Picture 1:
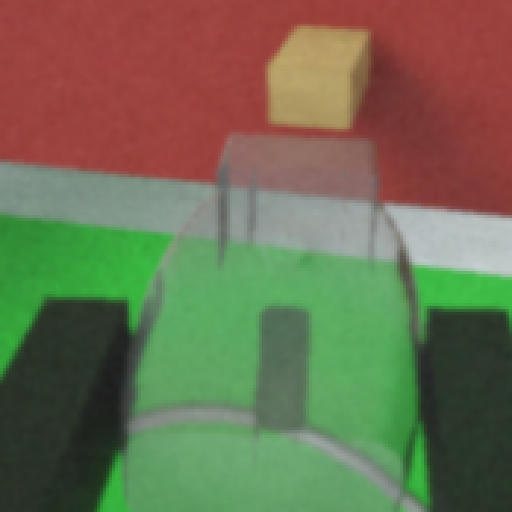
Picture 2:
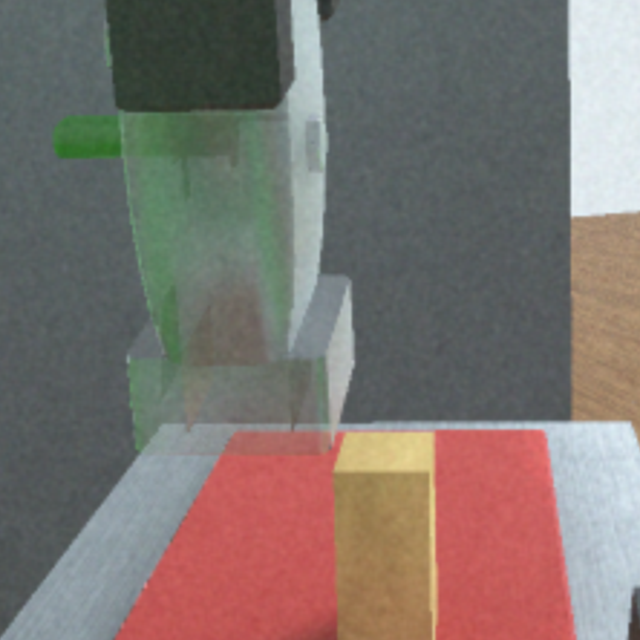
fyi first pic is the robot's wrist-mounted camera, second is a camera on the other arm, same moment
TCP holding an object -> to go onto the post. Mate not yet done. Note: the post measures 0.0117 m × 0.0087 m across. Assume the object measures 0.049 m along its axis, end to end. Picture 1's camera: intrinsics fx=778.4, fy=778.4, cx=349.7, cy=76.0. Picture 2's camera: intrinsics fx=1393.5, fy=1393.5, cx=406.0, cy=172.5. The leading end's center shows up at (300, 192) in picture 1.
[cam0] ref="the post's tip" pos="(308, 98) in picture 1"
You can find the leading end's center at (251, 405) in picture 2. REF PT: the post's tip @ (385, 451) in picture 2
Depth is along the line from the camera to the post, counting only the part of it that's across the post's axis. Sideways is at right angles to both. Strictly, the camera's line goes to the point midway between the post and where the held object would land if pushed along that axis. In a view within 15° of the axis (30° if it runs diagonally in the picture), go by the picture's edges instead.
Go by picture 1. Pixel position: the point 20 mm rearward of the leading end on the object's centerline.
(289, 277)

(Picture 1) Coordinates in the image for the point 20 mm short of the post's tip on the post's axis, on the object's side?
(272, 163)

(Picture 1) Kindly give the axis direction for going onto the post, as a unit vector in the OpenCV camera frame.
[0.17, -0.36, 0.92]

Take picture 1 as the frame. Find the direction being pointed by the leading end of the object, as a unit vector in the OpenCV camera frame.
[0.01, -0.37, 0.93]

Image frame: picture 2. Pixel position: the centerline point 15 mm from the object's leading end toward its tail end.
(241, 256)

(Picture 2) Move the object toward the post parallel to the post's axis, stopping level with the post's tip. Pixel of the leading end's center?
(253, 451)

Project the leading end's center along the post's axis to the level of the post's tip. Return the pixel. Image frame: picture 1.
(307, 176)

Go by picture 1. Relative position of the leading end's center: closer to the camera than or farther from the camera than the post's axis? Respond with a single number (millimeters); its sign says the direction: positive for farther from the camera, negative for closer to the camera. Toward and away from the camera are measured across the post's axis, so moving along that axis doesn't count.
12

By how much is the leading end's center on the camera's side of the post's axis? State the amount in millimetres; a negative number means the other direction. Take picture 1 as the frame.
-12

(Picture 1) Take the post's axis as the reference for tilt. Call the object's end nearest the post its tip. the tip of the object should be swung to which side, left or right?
right

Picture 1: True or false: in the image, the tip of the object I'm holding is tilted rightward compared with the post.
False

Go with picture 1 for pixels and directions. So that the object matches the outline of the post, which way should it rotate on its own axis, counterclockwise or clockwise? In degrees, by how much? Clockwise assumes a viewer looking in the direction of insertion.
1° counterclockwise

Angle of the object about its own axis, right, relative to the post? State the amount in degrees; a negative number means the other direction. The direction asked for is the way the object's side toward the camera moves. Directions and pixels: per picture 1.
1

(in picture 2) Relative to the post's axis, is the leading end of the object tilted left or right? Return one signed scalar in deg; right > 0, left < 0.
1

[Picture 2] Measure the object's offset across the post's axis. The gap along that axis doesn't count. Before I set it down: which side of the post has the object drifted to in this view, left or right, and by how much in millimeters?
Left, 13 millimeters
